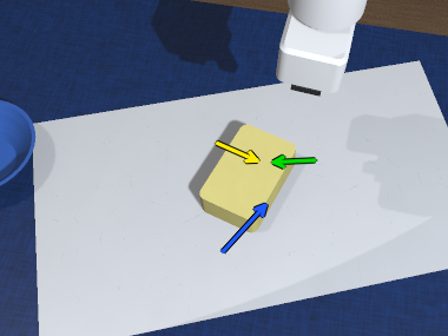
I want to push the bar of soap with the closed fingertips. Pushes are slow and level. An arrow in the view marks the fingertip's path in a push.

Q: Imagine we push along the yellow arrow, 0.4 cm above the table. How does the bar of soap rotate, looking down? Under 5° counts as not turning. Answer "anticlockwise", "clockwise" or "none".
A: clockwise
